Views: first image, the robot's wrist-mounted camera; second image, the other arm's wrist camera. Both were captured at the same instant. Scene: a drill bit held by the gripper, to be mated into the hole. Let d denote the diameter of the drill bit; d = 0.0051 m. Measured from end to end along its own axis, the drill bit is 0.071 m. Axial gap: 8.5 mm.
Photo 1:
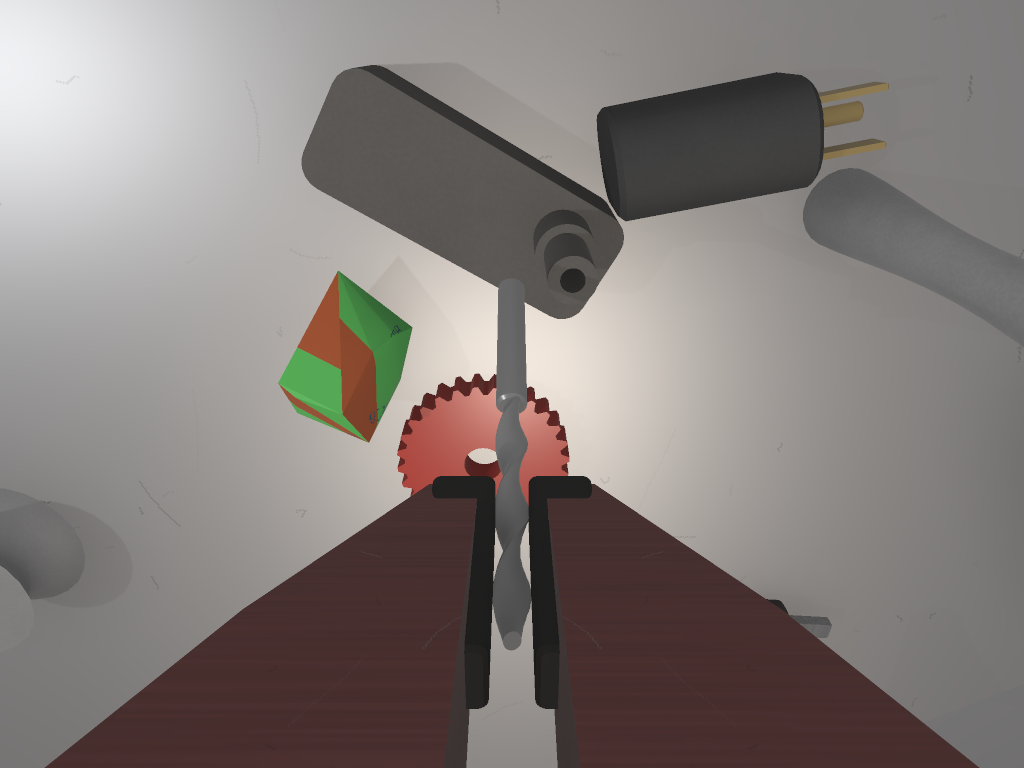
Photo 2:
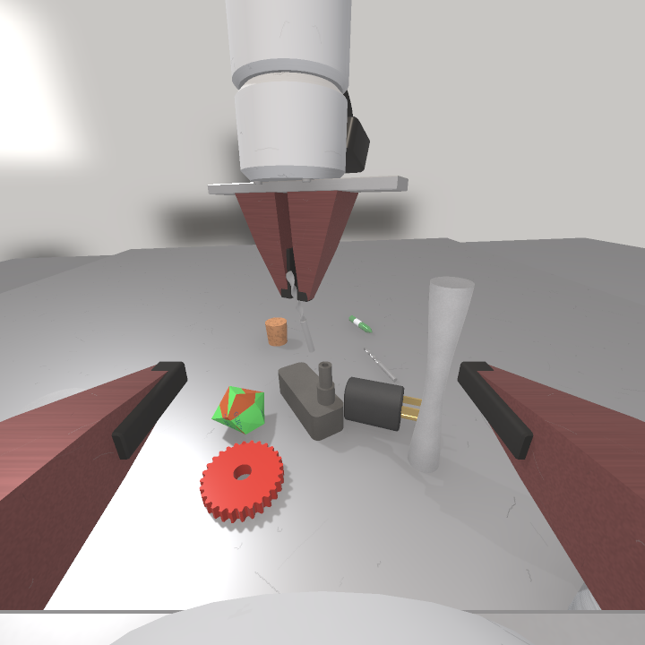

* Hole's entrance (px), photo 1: (572, 280)
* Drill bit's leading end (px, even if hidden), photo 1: (511, 287)
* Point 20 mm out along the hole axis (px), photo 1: (581, 314)
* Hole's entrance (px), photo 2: (325, 364)
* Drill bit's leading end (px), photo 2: (311, 350)
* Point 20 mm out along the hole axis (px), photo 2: (324, 342)
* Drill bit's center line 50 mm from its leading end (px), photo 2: (296, 299)
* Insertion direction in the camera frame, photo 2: [0.03, 0.91, 0.42]
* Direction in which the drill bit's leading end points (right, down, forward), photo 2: [0.18, 0.75, 0.63]
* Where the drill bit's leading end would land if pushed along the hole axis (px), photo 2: (312, 359)
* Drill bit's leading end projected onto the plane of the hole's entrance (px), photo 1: (511, 274)
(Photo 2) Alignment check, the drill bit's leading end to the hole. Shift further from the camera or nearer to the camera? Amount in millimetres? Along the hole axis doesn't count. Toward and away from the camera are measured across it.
Nearer, 8 mm
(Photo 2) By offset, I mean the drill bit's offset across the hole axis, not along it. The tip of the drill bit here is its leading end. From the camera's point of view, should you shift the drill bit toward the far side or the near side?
The near side
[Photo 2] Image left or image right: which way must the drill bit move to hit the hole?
Image right
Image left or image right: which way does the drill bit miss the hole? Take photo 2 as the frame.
Image left
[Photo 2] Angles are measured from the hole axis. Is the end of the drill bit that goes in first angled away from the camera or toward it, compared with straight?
away
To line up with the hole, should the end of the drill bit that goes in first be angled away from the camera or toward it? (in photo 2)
toward
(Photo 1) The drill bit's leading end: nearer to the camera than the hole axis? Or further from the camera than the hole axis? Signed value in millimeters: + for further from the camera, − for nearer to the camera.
-3
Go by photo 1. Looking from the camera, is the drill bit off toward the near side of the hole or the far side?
Near side
